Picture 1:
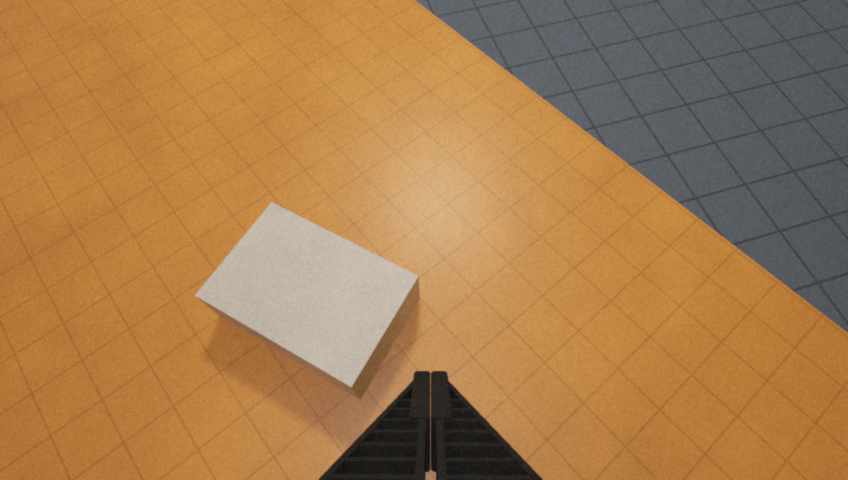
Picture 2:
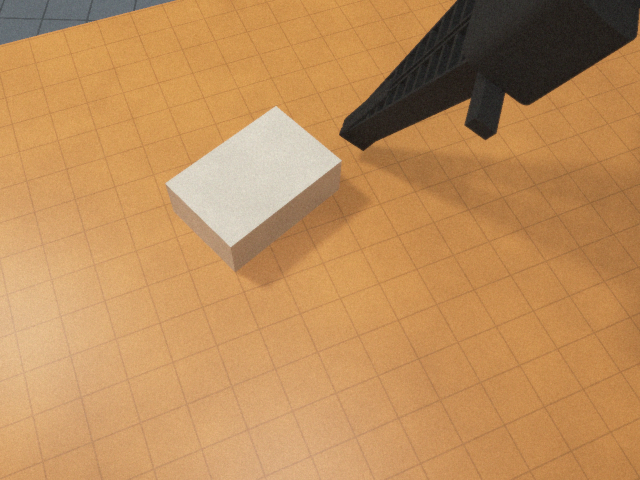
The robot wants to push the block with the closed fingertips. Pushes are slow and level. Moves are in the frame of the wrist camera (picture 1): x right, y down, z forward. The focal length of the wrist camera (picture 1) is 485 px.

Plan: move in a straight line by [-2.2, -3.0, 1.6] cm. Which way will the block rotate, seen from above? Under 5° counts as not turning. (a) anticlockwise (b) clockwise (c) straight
a

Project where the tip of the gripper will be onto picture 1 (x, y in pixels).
[370, 299]

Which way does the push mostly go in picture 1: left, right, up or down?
up

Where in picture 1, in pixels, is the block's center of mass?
[314, 297]

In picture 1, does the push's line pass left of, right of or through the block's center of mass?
Right of it
